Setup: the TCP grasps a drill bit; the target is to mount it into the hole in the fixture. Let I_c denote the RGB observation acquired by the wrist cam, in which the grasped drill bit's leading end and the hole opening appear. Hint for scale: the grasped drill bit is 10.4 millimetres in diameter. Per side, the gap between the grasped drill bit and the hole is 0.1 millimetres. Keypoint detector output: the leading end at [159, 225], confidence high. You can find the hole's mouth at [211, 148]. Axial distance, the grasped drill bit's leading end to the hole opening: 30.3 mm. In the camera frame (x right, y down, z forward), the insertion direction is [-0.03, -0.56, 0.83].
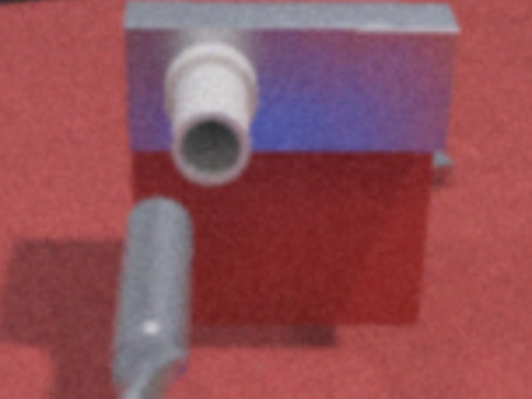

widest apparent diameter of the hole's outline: 61 px
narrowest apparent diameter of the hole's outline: 57 px
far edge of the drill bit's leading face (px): [158, 249]
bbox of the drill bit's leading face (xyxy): [132, 201, 185, 249]
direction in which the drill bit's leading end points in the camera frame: [-0.03, -0.56, 0.83]
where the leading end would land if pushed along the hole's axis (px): [164, 149]
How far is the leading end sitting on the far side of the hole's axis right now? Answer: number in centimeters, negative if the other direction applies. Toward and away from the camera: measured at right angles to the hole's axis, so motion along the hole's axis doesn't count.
+0.05
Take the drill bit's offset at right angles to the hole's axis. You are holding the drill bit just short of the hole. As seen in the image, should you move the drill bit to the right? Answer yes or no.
Yes
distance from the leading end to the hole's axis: 0.82 cm
